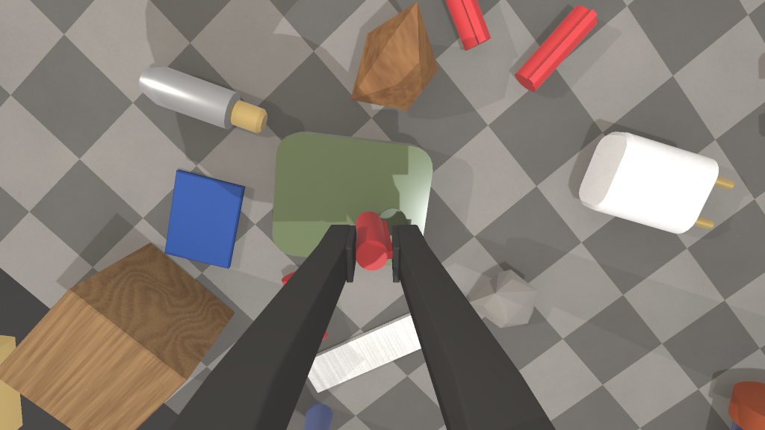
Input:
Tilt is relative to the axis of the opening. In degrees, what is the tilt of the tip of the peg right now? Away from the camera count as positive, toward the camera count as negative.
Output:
-3°
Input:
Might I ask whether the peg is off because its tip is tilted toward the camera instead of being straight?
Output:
Yes
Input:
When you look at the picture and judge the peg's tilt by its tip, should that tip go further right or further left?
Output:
The tip should go further right.
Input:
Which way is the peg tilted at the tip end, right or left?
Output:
Left
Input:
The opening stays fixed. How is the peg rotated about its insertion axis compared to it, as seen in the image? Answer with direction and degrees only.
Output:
counterclockwise 7 degrees
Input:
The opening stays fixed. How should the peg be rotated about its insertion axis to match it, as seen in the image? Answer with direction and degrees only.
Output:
clockwise 7 degrees
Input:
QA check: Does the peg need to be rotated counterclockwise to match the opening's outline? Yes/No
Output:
No
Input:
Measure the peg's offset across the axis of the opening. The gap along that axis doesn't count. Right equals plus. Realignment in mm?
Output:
10.3 mm
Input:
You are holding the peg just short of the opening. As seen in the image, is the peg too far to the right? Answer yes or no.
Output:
No
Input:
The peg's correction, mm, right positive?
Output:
10.3 mm
